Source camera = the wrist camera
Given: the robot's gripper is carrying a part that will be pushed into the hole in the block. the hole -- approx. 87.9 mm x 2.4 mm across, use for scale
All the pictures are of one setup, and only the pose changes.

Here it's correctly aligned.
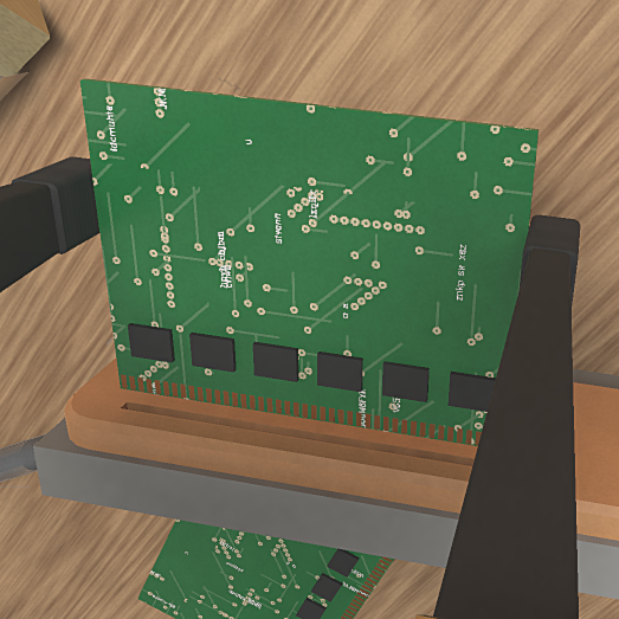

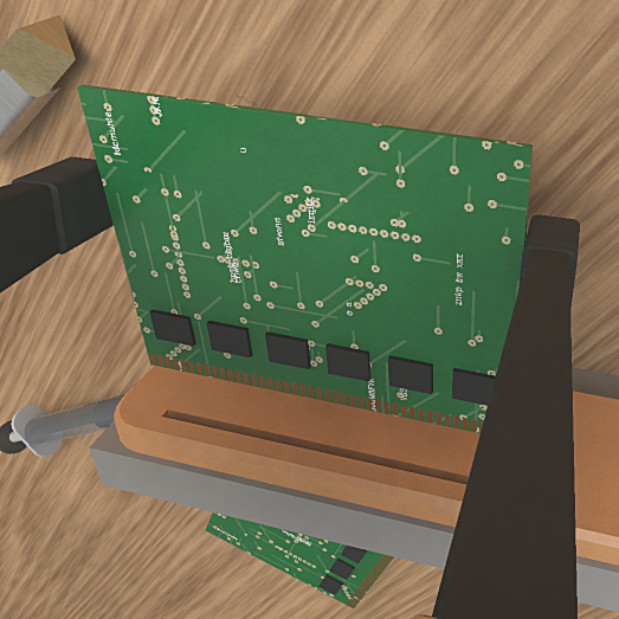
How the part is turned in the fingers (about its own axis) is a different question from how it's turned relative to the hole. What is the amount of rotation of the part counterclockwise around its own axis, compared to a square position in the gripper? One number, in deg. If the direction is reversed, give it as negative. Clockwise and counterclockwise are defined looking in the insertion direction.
-4

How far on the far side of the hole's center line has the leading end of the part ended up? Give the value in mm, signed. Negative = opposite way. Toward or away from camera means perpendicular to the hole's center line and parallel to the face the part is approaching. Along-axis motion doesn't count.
0.0

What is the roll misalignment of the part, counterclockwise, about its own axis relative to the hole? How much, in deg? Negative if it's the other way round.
0

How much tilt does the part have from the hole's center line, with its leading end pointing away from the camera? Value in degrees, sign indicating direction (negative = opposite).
0

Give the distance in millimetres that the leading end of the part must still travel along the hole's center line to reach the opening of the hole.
16.7 mm

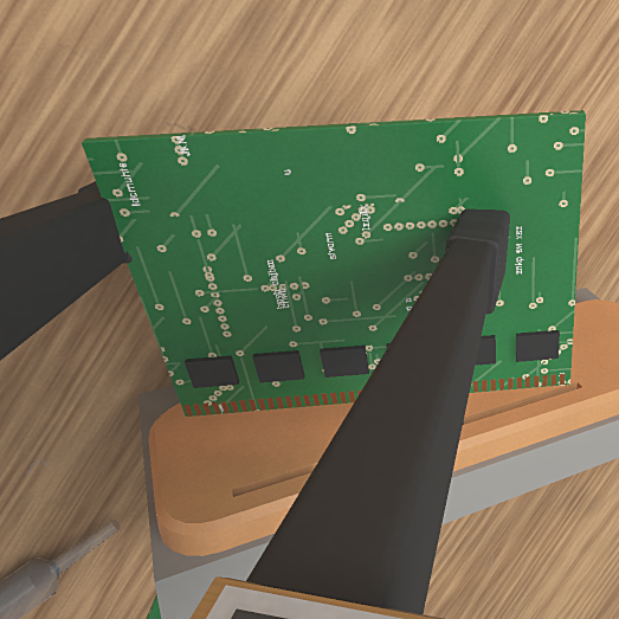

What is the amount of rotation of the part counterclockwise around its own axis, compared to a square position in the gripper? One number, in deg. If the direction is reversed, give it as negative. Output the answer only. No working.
+14

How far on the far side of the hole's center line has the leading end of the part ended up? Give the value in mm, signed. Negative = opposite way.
-0.5

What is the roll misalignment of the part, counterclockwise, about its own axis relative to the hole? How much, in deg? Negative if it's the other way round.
-22

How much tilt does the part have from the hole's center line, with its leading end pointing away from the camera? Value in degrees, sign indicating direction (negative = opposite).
+9

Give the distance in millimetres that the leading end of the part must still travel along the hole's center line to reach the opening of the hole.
10.9 mm

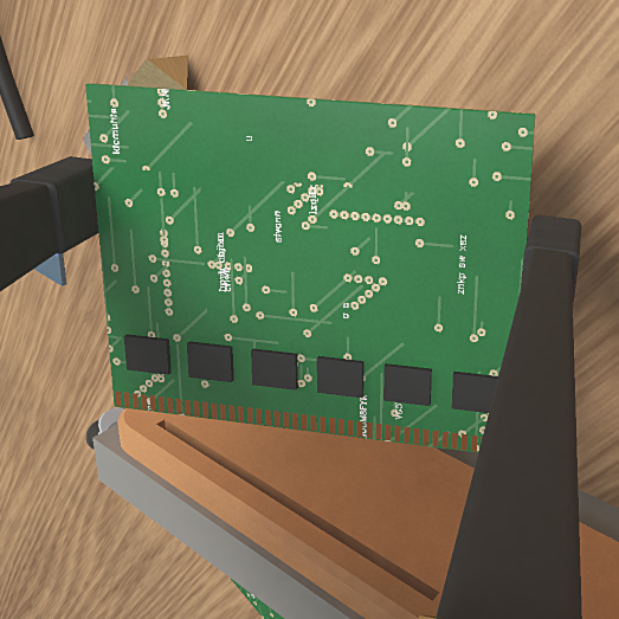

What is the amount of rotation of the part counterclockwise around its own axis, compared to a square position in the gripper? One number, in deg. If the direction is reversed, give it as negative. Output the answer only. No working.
0

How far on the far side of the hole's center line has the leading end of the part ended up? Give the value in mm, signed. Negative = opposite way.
-6.7

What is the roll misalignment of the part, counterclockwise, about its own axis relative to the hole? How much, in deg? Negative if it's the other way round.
+23

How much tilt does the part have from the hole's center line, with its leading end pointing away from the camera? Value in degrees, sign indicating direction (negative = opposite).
-6

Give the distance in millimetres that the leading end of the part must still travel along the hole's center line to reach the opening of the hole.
23.5 mm

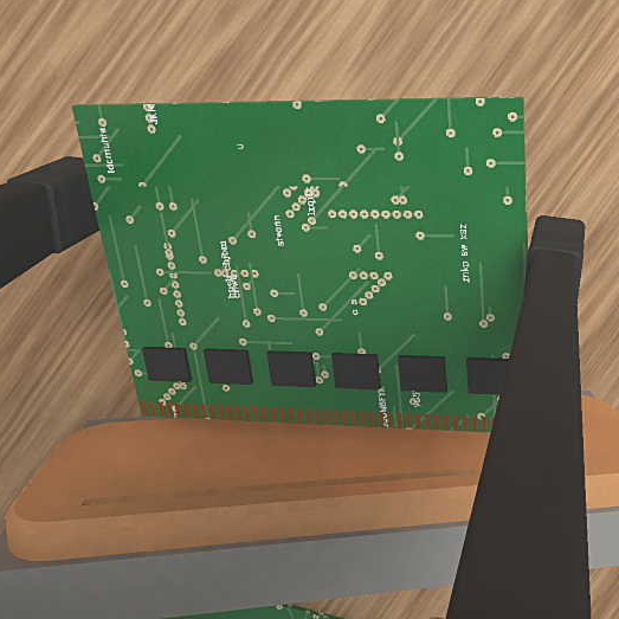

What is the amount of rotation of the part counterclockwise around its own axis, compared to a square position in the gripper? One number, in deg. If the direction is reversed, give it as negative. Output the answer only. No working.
0

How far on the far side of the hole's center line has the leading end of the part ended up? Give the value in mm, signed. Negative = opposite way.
+0.7

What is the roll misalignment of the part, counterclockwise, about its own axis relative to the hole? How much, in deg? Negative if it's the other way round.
-19

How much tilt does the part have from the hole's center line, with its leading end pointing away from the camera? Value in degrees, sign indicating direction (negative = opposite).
+7

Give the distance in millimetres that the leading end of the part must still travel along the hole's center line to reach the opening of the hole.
13.2 mm

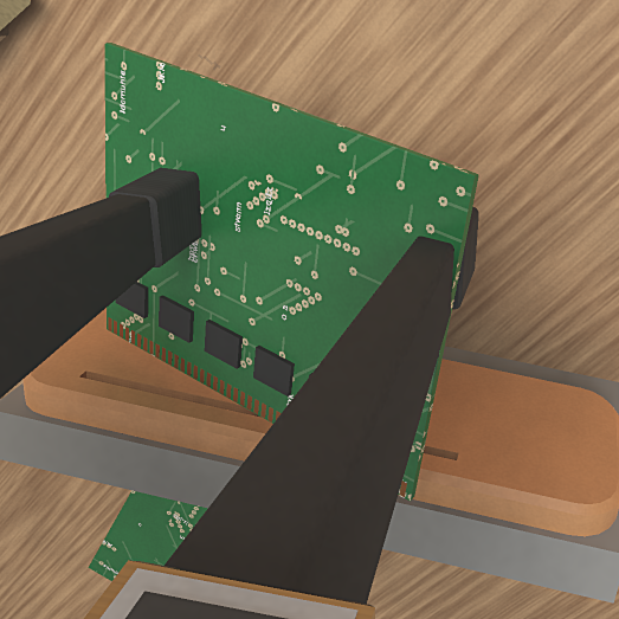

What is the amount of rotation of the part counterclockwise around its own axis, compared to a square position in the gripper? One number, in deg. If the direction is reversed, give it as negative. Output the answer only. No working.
-18

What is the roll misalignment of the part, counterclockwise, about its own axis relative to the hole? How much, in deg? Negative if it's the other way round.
-18

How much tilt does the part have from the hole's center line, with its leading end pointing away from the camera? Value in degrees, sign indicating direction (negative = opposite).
+1

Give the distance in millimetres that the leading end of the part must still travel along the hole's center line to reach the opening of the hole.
2.6 mm

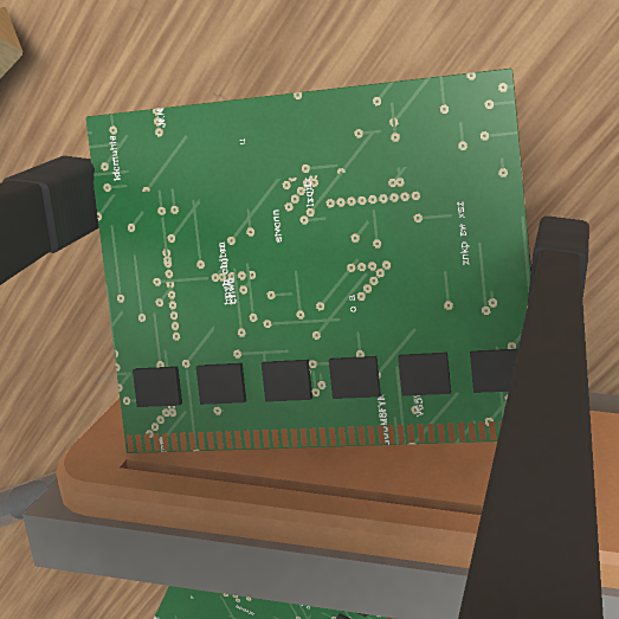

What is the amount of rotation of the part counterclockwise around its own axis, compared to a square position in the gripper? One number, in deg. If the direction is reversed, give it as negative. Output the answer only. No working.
-2

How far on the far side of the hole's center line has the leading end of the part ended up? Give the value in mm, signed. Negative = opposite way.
+3.1

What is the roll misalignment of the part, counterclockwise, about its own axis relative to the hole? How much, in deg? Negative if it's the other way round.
-2

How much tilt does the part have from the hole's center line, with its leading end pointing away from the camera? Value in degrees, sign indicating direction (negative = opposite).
-20

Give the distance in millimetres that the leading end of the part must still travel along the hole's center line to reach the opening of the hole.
8.6 mm

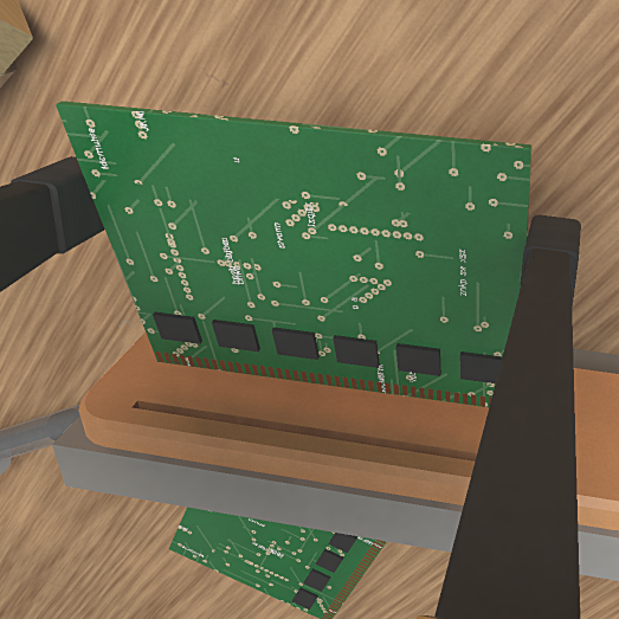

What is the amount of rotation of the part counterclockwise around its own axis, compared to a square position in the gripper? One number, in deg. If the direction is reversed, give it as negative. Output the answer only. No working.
0

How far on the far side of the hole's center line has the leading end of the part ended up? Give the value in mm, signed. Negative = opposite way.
+5.7

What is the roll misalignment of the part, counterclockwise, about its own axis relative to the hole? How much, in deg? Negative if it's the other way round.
0

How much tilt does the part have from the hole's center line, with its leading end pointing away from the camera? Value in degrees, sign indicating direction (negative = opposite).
+8

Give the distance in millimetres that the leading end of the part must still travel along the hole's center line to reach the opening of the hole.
8.2 mm
